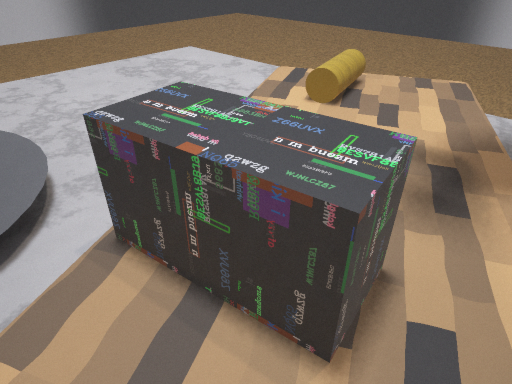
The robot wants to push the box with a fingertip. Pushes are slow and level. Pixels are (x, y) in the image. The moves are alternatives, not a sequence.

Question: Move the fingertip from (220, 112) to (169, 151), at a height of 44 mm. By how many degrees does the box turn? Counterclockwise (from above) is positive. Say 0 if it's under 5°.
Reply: 18

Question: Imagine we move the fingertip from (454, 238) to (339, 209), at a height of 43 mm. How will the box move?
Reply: It slides along with almost no turn.

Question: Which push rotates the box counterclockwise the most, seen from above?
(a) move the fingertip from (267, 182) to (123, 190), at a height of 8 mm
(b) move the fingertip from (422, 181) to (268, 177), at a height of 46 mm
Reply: (a)
